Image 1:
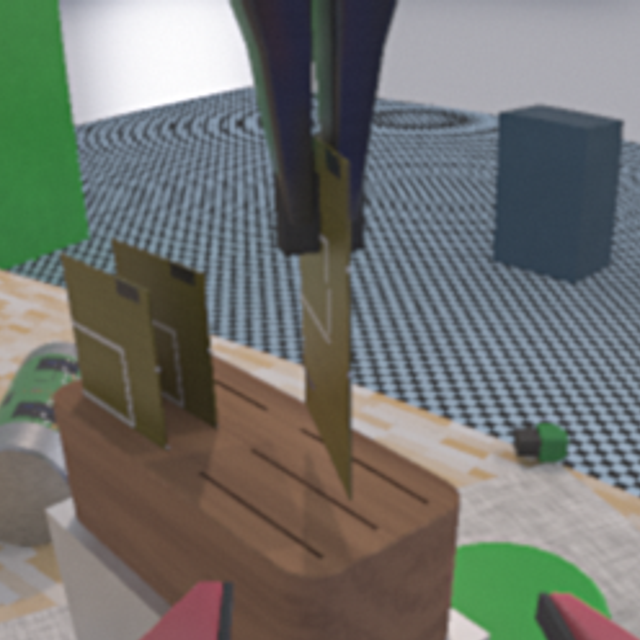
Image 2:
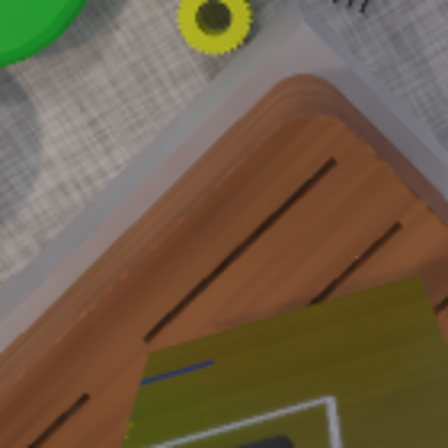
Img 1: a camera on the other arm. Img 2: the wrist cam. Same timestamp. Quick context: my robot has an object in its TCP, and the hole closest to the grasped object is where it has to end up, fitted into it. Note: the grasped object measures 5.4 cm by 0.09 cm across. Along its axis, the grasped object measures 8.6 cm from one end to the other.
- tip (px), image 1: x=326, y=448
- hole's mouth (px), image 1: x=310, y=486
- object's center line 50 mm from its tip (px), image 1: x=322, y=277
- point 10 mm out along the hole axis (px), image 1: x=309, y=455
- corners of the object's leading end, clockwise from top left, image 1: x=306, y=406, x=309, y=406, x=351, y=497, x=347, y=498
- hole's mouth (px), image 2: x=302, y=314
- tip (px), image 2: x=282, y=315
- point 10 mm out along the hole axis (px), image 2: x=304, y=336
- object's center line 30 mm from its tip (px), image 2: x=284, y=396
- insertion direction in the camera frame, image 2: [0.00, -0.21, 0.98]
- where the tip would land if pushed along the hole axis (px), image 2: x=282, y=294
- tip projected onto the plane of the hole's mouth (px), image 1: x=327, y=479
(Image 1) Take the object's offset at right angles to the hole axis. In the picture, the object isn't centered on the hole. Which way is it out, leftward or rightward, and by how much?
Rightward, 4.8 mm
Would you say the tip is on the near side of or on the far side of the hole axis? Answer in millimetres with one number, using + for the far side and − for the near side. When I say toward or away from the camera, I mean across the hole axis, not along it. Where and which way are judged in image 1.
3.7
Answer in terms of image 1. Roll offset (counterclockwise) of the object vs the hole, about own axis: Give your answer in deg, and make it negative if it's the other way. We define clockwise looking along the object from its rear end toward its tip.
-28
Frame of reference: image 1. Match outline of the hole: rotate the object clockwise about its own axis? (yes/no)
no
